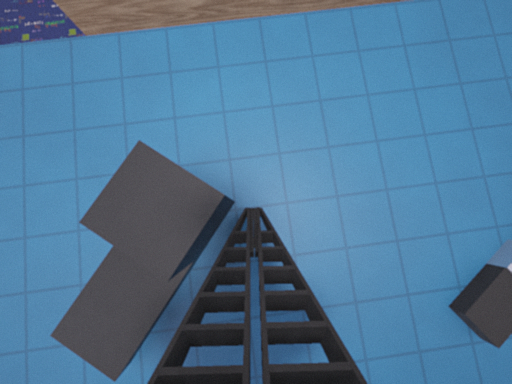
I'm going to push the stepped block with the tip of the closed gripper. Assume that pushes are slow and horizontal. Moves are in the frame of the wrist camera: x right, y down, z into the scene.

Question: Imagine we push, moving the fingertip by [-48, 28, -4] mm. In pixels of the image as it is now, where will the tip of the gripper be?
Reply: [184, 251]

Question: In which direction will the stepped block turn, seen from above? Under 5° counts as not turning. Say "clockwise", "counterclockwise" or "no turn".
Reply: no turn
